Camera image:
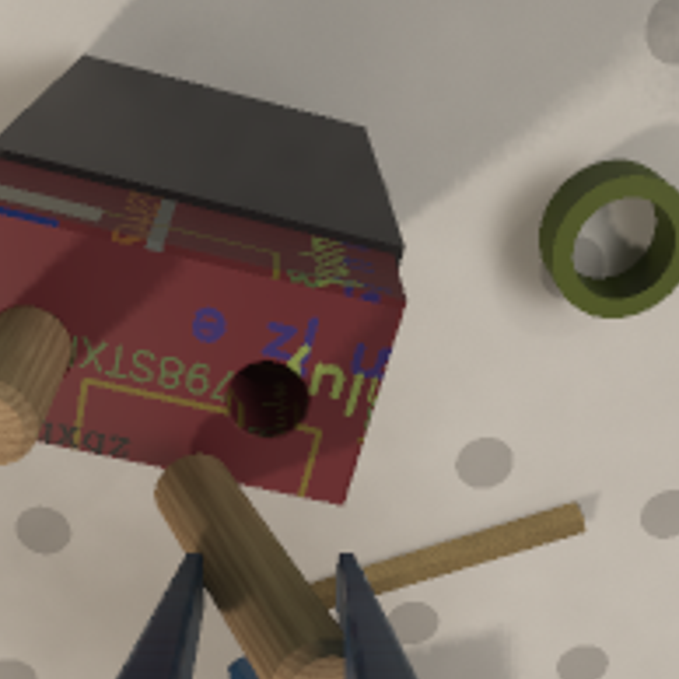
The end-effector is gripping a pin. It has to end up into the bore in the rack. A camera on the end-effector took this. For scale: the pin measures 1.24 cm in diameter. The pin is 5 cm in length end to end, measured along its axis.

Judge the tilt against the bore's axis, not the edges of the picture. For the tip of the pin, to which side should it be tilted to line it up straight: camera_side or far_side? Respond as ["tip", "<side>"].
["tip", "far_side"]
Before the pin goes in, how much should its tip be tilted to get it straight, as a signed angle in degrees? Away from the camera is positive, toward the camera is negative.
+3°
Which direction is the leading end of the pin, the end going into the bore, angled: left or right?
left
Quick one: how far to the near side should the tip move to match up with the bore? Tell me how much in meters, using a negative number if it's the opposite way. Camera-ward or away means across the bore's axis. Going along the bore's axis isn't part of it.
+0.013
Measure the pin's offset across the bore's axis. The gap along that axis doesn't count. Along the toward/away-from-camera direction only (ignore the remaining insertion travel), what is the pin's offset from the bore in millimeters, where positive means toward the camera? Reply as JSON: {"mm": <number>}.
{"mm": -13}
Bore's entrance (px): (267, 400)
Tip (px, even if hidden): (188, 483)
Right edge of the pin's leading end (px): (216, 480)
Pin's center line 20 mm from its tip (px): (234, 553)
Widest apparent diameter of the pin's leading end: 58 px
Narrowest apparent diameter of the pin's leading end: 46 px
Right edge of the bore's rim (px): (307, 405)
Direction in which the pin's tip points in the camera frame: [-0.39, -0.58, 0.72]
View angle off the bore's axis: 24°
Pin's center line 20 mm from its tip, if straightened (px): (179, 549)
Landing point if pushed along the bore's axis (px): (190, 470)
